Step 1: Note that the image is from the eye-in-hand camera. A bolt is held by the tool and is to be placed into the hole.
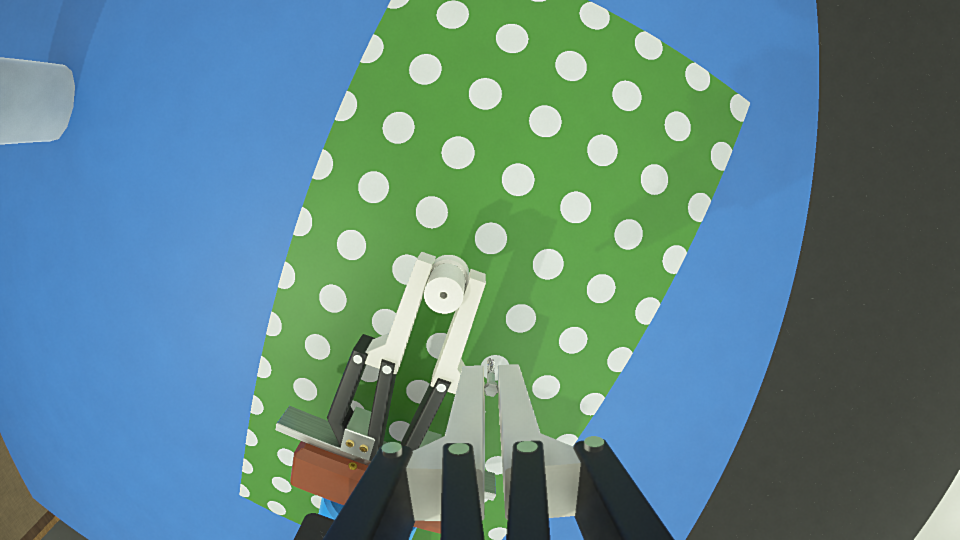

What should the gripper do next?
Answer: Tilt the bolt's rear end 11 degrees away from the viewer, pivoting on its tip. Shift the bolt 22.6 mm to the left and 15.8 mm toward the viewer. Then slide it straight in.
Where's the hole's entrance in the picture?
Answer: [443, 295]
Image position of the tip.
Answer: [490, 361]
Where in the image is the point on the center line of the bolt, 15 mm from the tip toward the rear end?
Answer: [490, 376]
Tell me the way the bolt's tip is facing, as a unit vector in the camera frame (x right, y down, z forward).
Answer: [0.01, -0.16, 0.99]
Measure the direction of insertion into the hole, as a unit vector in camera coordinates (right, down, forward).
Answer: [0.02, -0.34, 0.94]
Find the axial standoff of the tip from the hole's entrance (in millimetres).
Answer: 24.2
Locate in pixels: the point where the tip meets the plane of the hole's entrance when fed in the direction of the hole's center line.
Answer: [490, 332]
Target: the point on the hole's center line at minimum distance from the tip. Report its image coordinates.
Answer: [437, 320]
